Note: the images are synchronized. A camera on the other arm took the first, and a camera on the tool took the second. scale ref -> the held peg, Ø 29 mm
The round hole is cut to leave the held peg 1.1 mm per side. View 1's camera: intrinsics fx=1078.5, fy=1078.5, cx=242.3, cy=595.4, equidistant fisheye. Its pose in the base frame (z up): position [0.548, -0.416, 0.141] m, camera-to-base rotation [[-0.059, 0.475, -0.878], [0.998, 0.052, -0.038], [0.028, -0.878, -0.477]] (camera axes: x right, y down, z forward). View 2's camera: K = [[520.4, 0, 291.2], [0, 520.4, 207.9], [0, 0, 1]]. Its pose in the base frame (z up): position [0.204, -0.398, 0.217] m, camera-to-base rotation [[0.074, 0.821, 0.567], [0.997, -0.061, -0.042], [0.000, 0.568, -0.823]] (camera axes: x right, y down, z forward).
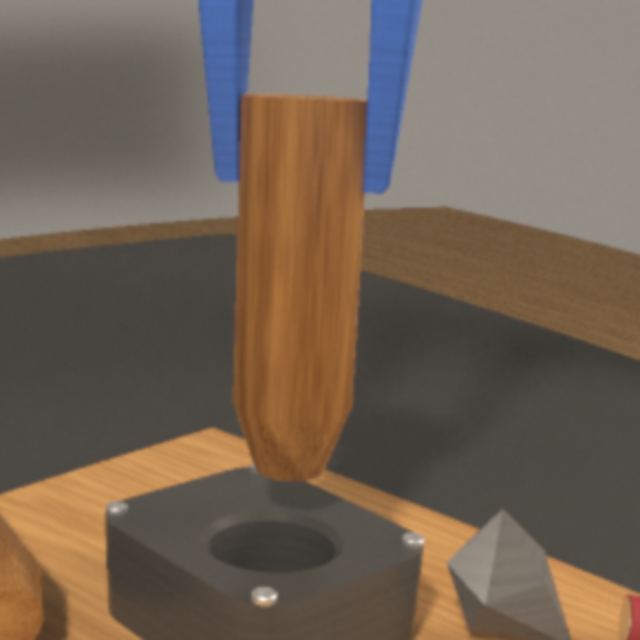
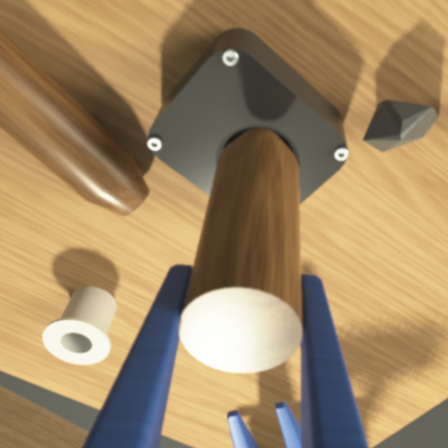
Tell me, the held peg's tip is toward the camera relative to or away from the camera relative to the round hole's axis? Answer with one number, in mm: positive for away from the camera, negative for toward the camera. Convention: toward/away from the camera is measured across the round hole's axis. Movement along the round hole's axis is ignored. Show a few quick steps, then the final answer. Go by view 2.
View 2: tip at (260, 148), round hole at (257, 162)
View 1: tip at (289, 468), round hole at (272, 539)
Let g be the gap along the axis, d the offset away from view 2's camera, and s the offset to the right in view 2
s ≈ 0.4 mm
In view 2 it looks -5.4 mm out along the axis: 0.5 g + 0.87 d = -5.4
In view 1 it looks 18.1 mm out along the axis: 0.9 g - 0.42 d - 0.09 s = 18.1
Solving: g = 13.6 mm, d = -14.0 mm
Answer: -14.0
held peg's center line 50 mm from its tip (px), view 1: (298, 272)
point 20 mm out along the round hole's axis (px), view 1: (275, 463)
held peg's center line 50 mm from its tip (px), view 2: (251, 227)
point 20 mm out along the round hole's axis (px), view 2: (255, 188)
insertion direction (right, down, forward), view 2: [0.00, -0.57, 0.82]
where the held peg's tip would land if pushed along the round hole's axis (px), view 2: (261, 132)
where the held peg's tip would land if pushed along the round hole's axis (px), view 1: (286, 517)
